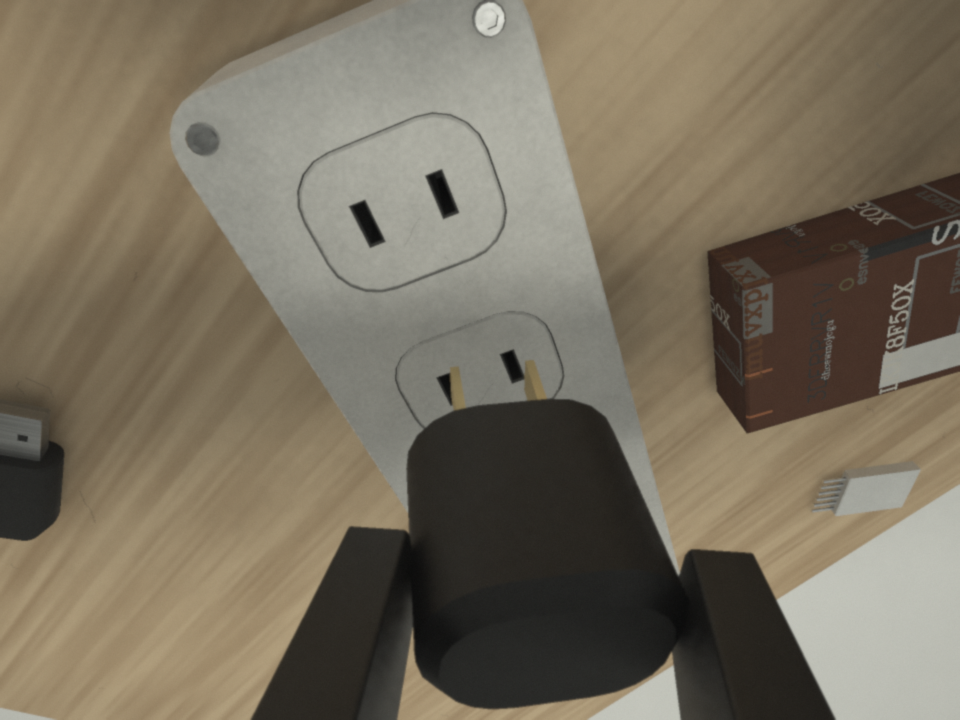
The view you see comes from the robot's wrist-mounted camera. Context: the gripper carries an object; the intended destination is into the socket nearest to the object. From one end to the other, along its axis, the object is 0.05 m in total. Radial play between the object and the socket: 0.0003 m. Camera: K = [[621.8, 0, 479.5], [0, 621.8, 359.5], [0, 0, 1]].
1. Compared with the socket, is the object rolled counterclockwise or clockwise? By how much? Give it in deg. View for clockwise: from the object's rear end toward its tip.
Clockwise, 19 deg
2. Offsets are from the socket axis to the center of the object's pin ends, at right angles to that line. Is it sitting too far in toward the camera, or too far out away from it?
Too far in toward the camera
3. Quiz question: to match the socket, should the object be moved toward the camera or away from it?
Away from it
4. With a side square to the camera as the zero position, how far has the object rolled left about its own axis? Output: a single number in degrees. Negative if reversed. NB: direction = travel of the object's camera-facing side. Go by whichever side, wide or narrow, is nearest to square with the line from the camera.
-10
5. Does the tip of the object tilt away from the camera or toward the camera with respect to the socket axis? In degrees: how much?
Toward, 1 deg
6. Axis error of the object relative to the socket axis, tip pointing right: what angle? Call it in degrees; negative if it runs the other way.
0
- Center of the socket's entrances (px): (481, 378)
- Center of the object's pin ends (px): (491, 377)
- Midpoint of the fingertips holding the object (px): (542, 573)
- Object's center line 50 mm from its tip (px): (558, 659)
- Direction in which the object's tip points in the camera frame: [-0.13, -0.58, 0.81]
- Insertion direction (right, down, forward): [-0.13, -0.57, 0.81]
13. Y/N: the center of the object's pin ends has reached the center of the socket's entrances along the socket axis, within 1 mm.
No
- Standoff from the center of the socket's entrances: 9.4 mm
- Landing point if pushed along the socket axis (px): (484, 346)
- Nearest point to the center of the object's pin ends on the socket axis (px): (488, 409)
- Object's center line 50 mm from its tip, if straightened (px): (559, 656)
